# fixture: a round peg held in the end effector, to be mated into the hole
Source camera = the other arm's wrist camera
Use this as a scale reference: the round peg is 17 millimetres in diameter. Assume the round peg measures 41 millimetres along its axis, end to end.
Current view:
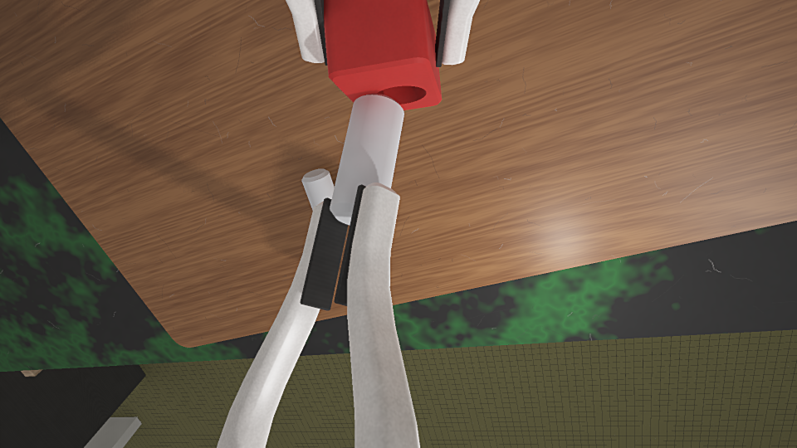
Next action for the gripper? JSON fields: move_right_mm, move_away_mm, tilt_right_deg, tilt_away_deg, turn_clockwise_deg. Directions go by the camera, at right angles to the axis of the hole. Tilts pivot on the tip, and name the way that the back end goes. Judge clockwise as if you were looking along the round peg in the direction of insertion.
{"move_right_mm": 7.0, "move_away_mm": -0.4, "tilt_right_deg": 14, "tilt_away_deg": 16, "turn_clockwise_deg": 0}
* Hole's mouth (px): [400, 95]
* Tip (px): [379, 105]
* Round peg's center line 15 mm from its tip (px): [371, 145]
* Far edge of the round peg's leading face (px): [379, 116]
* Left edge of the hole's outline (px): [374, 98]
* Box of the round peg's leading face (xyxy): [360, 93, 399, 116]
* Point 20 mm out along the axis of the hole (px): [405, 155]
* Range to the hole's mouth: 15.1 cm
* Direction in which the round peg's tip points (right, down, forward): [0.16, -0.93, 0.32]
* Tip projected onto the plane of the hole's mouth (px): [379, 98]
